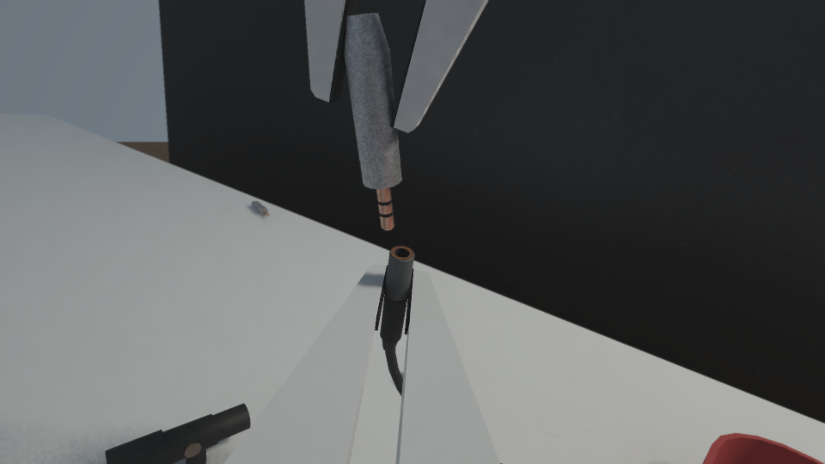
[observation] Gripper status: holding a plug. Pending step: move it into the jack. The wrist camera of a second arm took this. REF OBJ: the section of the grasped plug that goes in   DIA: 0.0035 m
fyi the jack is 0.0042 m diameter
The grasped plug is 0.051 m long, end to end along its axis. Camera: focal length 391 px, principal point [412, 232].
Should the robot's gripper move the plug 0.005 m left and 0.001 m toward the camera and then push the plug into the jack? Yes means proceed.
No. That move goes the wrong way. Swing the plug's back end 11.3° right, pivoting on its tip. Move the plug 0.005 m right and 0.001 m toward the camera. Then push it straight in.

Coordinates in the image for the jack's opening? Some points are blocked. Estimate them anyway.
[402, 252]

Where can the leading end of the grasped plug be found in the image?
[388, 227]

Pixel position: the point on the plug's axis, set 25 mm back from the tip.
[377, 138]

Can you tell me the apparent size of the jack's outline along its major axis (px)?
15

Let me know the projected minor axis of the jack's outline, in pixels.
9

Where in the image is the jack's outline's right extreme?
[409, 253]

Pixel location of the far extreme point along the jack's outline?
[402, 248]

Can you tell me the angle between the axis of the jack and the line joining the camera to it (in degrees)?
53.4

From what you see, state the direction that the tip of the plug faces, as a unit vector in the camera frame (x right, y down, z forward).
[0.07, 0.85, 0.52]

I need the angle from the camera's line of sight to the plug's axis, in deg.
59.6

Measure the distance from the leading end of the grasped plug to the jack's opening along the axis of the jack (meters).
0.007

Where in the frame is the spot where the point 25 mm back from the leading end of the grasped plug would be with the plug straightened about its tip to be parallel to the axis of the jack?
[397, 140]

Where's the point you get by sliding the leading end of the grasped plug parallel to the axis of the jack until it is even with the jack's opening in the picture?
[385, 248]
